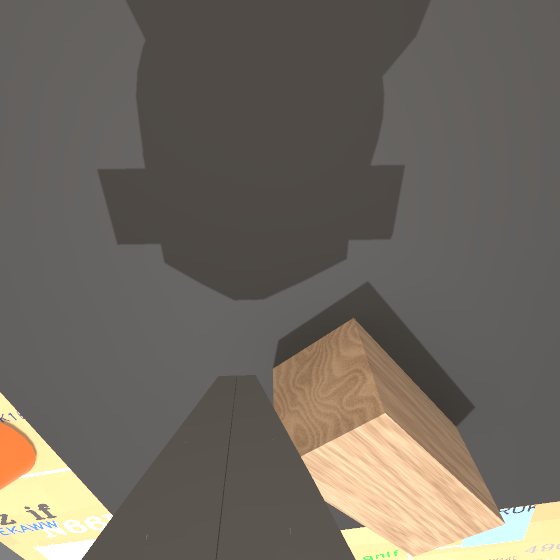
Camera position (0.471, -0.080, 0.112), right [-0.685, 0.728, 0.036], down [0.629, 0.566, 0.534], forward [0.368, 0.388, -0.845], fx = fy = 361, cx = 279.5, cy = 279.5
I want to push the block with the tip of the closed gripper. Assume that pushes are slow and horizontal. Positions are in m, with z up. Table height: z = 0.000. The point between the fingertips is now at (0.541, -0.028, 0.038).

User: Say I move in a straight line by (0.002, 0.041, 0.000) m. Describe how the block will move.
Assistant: It slides along with almost no turn.

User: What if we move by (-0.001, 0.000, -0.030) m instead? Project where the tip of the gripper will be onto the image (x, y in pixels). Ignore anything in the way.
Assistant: (245, 325)
